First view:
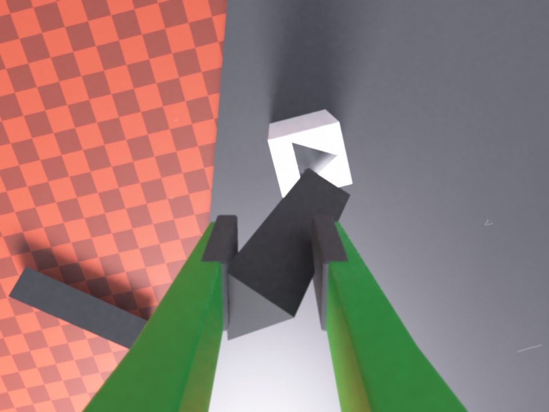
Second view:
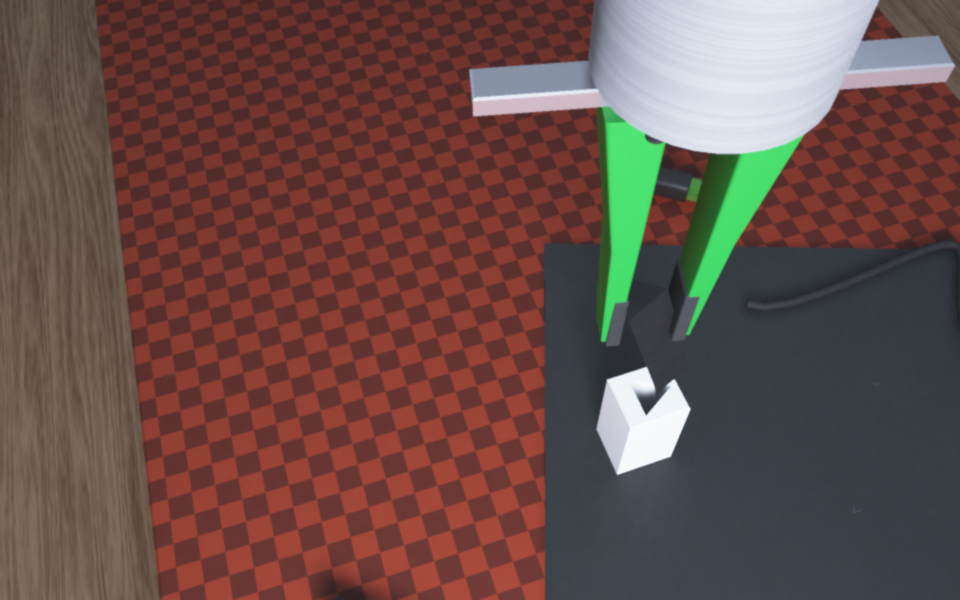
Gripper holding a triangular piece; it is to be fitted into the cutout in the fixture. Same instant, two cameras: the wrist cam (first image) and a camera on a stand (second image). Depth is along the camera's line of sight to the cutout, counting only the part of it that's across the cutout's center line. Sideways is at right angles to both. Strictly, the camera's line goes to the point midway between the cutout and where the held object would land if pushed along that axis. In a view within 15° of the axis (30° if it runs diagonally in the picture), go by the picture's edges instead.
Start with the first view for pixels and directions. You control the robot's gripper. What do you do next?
Tilt the triangular piece's tail end 17° to the right and 5° toward the top of the picture, pivoting on its leading end. Roll it 14° anticlockwise, as seen from its tail end. Move the triangular piece 1.8 mm to the left and 4.7 mm toward the top of the picture. Then push it straight in.
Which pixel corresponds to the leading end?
[321, 192]
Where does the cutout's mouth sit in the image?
[310, 162]
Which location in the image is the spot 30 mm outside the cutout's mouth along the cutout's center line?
[317, 179]
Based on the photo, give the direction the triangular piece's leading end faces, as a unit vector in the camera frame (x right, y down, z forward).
[0.29, -0.35, 0.89]
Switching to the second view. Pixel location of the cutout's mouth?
[648, 393]
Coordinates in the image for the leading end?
[664, 372]
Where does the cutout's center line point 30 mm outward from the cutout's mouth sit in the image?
[658, 360]
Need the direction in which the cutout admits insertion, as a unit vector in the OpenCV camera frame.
[0.02, 0.54, 0.84]
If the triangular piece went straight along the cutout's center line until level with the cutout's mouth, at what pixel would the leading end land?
[654, 403]
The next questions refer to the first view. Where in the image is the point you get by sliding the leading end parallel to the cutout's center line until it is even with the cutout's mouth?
[315, 173]
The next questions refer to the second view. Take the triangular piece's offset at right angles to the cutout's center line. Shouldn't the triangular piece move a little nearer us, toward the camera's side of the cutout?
No
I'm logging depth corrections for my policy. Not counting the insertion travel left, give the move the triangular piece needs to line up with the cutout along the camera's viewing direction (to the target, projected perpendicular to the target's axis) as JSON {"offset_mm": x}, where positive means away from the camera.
{"offset_mm": 3.4}
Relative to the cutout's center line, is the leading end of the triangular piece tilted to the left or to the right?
Right
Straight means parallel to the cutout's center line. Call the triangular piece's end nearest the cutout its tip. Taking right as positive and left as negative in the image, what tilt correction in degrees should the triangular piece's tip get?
-13°
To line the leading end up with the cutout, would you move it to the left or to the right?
Left
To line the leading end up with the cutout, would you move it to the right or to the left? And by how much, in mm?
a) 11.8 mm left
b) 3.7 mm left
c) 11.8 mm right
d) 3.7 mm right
b
